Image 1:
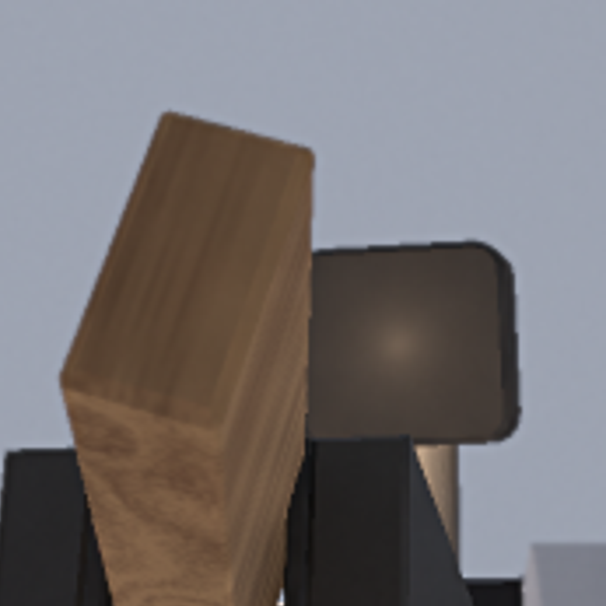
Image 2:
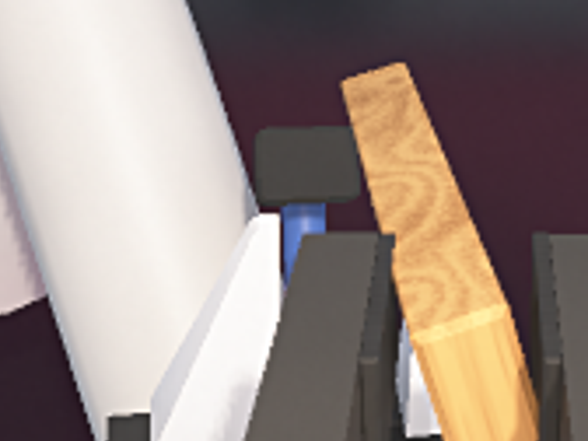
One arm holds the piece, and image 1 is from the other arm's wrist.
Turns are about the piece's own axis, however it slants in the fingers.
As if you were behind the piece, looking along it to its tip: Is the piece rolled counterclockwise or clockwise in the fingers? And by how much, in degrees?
15° counterclockwise

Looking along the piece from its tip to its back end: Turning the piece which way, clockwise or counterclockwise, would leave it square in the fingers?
counterclockwise

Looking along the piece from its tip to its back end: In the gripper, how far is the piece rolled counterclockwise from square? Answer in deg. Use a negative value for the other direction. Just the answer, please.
-15

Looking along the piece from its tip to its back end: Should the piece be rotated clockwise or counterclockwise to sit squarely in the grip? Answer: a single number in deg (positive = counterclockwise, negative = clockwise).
+15
